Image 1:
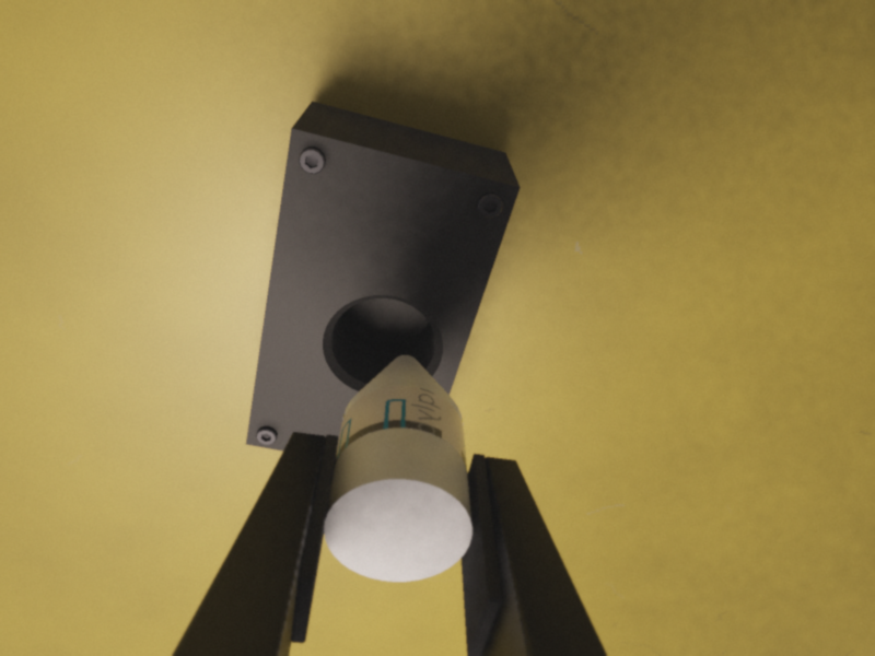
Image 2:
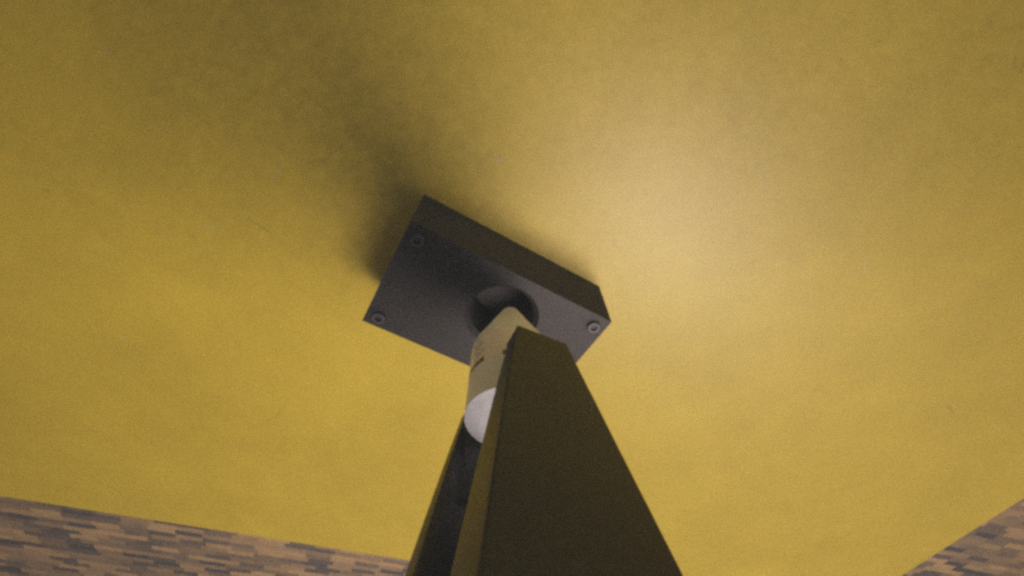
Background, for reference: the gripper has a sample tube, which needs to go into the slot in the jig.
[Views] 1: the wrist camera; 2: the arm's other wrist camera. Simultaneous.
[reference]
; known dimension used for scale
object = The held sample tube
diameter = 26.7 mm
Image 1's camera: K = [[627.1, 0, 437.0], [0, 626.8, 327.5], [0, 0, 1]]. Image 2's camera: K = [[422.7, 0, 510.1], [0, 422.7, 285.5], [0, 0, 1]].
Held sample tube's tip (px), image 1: (405, 366)
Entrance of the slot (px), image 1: (383, 348)
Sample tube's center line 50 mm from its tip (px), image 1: (399, 517)
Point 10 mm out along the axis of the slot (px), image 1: (380, 370)
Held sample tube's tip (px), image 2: (510, 313)
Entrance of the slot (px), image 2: (501, 316)
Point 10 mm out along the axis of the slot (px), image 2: (501, 331)
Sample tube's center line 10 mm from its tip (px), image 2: (510, 329)
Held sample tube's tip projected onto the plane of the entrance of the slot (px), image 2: (510, 306)
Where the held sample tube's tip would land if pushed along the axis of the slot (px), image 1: (405, 354)
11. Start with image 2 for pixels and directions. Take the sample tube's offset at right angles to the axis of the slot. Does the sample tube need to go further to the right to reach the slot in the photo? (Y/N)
N
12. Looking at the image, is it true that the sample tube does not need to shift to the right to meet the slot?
Yes
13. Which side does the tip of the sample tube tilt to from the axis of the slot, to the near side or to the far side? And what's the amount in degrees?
0 deg
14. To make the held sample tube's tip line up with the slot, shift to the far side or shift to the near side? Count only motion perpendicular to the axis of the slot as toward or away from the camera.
Far side
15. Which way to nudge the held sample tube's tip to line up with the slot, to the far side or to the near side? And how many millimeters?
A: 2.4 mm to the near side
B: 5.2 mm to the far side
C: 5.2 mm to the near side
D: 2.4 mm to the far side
B
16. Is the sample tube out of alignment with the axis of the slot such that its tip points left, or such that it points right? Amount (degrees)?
0 deg
